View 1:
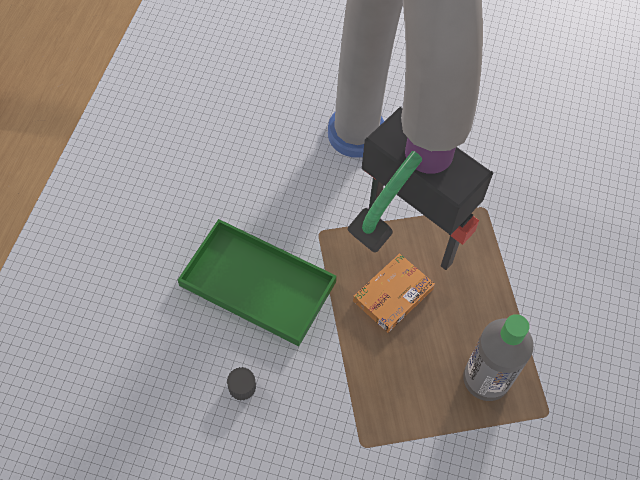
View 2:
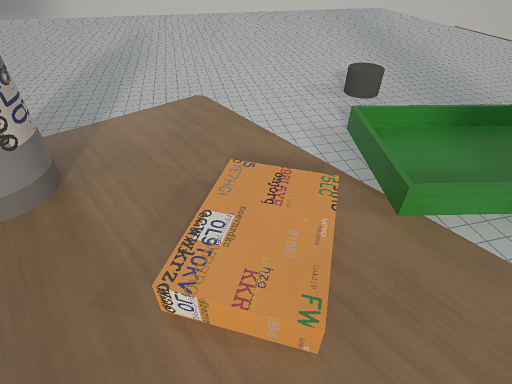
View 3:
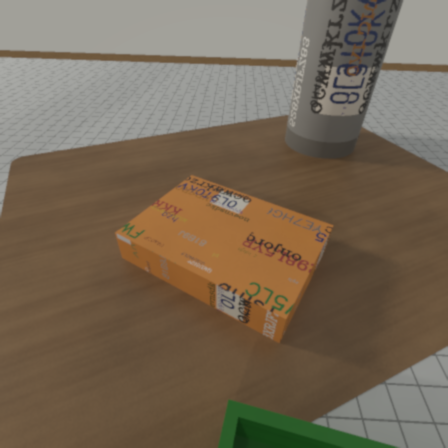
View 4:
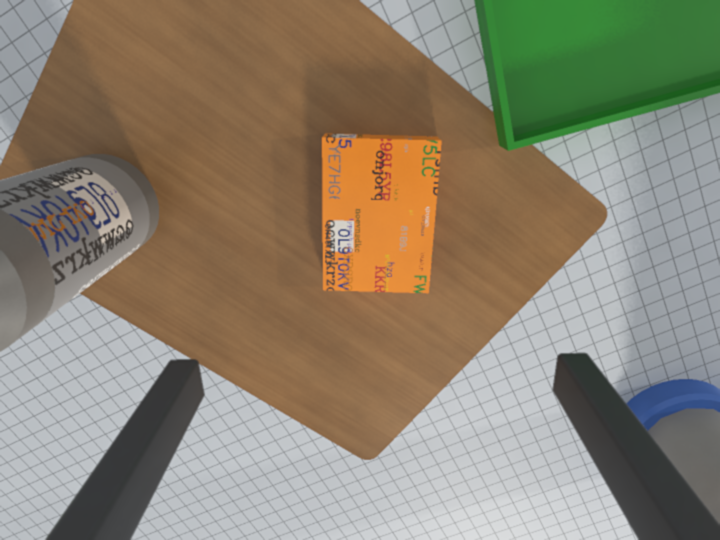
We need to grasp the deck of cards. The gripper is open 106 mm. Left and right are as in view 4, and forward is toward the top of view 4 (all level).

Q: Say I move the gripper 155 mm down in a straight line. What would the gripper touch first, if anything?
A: Nothing
